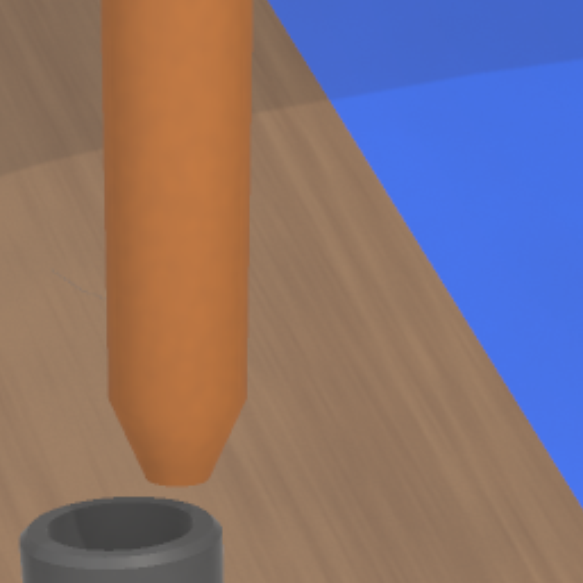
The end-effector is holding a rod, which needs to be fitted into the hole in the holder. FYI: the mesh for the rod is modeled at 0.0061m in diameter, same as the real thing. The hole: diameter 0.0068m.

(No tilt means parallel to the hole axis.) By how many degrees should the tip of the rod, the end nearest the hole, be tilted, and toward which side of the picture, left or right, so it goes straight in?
2.1° to the right
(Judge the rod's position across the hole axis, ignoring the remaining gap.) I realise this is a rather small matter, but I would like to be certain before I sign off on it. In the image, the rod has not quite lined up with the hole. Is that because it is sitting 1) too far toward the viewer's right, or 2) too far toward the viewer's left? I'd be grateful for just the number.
1
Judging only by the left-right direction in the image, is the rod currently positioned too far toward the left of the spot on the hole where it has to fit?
No
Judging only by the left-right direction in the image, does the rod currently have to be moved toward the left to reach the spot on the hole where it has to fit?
Yes
